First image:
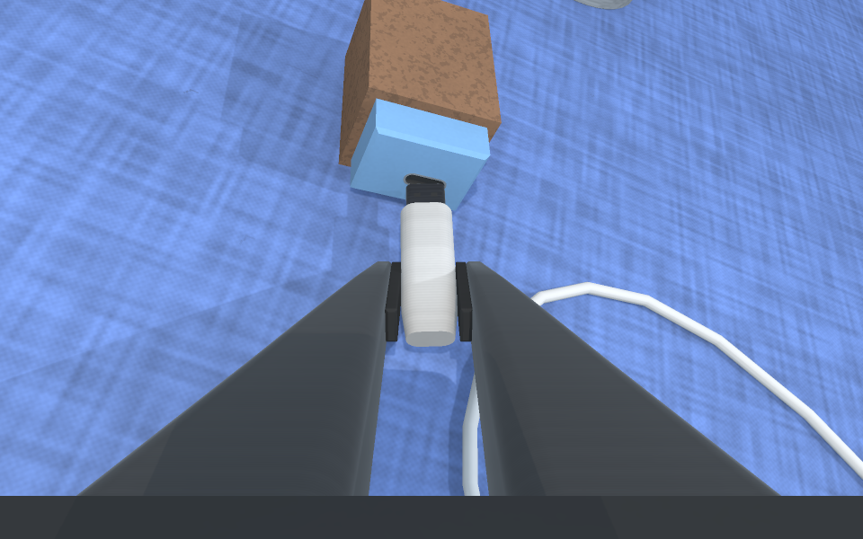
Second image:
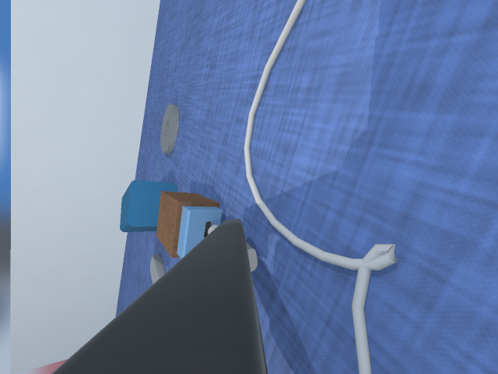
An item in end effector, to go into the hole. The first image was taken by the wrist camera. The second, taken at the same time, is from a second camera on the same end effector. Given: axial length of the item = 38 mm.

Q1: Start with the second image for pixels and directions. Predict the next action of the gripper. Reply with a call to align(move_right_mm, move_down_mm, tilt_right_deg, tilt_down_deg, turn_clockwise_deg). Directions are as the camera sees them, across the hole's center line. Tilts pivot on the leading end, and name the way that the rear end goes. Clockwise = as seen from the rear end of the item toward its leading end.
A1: align(0.0, 0.0, 0, 0, 21)
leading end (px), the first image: (425, 186)
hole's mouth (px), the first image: (424, 182)
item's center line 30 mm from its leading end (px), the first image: (429, 304)
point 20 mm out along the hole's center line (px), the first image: (427, 257)
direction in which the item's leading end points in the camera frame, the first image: [-0.03, -0.81, 0.58]
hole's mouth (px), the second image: (207, 230)
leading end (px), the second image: (208, 230)
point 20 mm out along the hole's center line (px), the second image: (226, 243)
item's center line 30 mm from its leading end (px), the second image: (240, 252)
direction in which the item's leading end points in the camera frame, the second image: [-0.56, -0.13, 0.82]
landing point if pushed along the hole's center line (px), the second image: (207, 230)
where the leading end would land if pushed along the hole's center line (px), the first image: (425, 182)
